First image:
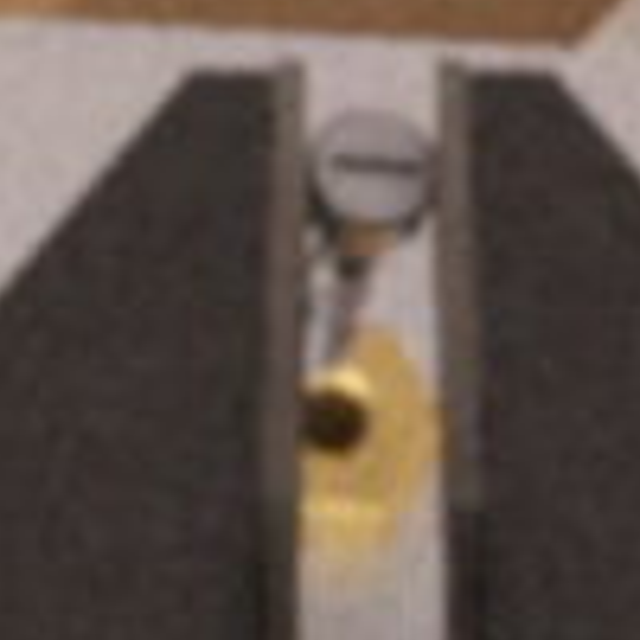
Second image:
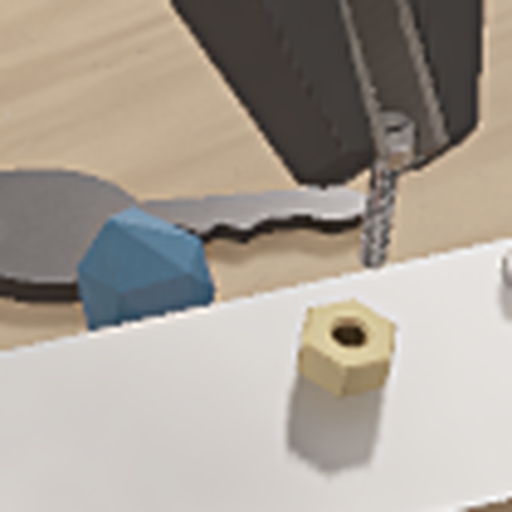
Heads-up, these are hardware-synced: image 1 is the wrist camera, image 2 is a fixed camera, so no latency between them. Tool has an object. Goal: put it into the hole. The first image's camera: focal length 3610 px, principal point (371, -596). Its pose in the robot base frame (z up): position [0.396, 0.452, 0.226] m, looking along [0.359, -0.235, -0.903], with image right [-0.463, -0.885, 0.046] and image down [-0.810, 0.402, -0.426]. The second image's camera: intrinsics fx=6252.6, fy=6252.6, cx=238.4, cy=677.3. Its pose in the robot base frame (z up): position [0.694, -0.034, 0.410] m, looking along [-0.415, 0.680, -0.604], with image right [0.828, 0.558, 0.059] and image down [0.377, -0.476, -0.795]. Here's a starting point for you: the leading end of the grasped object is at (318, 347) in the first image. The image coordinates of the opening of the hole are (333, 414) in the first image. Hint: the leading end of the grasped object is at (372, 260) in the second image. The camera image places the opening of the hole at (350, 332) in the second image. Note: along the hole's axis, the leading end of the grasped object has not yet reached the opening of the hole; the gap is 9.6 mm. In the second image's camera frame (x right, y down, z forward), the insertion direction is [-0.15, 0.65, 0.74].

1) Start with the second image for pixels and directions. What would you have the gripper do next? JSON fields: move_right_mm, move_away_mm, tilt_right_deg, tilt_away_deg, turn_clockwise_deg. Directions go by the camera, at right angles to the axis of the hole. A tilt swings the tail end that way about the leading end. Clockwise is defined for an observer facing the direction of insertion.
{"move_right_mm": -0.5, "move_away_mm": -1.2, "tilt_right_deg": 4, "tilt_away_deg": 2, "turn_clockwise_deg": 0}
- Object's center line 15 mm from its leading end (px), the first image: (361, 208)
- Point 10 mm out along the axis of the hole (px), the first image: (343, 329)
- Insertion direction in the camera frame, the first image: [-0.05, 0.62, 0.79]
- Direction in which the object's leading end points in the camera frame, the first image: [-0.14, 0.61, 0.78]
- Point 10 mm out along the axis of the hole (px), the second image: (366, 265)
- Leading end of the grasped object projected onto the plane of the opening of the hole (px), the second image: (356, 325)
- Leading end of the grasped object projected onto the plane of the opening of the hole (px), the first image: (310, 428)
